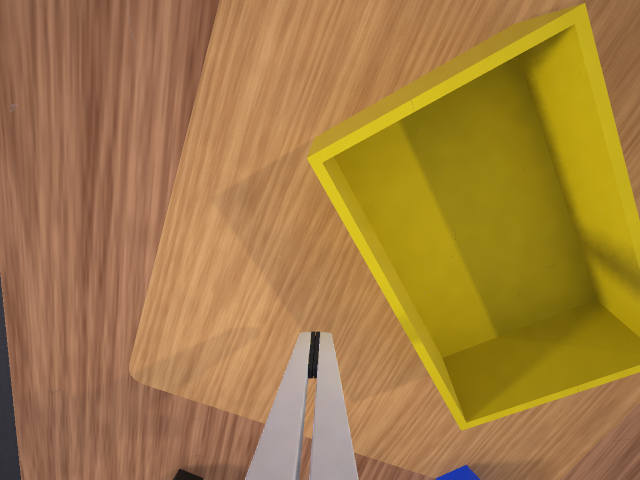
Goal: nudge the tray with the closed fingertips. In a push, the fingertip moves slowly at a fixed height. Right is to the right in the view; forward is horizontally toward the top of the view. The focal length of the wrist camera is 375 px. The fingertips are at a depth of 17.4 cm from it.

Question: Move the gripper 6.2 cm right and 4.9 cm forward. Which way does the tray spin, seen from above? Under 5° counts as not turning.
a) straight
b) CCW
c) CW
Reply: c
